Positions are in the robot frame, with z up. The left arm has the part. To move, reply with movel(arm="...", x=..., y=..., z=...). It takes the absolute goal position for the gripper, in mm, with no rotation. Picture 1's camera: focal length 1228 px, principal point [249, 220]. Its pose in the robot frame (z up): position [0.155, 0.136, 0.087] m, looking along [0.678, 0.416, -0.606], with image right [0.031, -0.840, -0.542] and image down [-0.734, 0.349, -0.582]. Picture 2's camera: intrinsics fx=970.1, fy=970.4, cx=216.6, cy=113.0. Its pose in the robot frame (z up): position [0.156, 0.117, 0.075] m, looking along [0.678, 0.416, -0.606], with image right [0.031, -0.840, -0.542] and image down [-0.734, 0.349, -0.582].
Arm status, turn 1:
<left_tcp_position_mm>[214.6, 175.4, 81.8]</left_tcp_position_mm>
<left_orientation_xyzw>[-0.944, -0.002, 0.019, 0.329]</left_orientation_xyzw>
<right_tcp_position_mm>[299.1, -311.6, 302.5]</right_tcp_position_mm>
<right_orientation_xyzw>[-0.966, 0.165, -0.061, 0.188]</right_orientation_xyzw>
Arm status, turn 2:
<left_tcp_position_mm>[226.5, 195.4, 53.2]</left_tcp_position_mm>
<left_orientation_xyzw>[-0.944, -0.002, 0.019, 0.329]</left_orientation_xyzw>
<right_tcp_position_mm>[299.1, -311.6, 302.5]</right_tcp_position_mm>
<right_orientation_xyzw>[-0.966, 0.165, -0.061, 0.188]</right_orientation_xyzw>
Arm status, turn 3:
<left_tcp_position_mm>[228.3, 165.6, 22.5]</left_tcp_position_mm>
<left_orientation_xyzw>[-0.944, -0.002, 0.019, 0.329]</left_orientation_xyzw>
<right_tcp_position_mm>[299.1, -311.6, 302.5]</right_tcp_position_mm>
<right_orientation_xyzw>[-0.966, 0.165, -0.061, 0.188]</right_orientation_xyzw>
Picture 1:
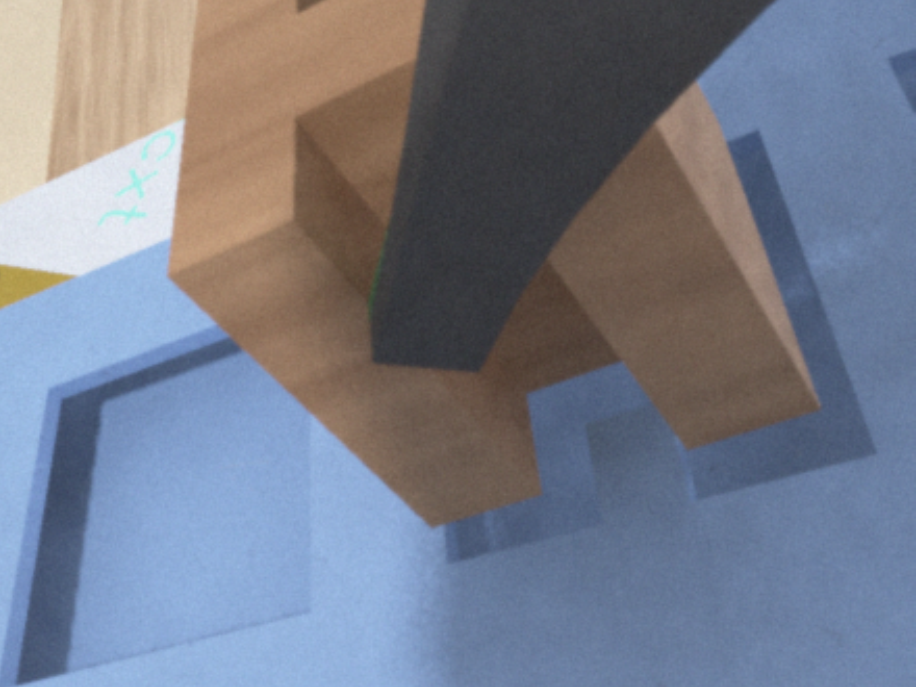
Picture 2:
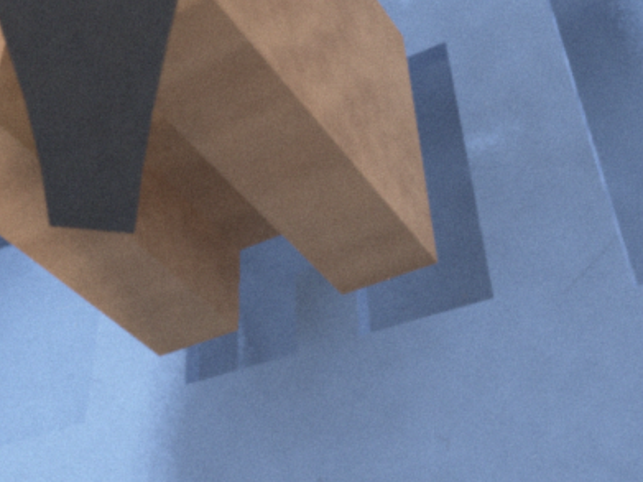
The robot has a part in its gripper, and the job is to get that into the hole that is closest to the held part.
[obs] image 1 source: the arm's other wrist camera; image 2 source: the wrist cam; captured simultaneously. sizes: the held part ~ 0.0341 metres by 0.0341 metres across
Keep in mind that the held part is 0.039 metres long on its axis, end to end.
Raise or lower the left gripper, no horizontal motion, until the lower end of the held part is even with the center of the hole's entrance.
movel(arm="left", x=228.3, y=165.6, z=13.9)
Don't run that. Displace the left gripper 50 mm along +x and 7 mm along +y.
movel(arm="left", x=278.3, y=172.6, z=22.5)
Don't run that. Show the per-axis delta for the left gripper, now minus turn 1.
[13.7, -9.8, -59.3]
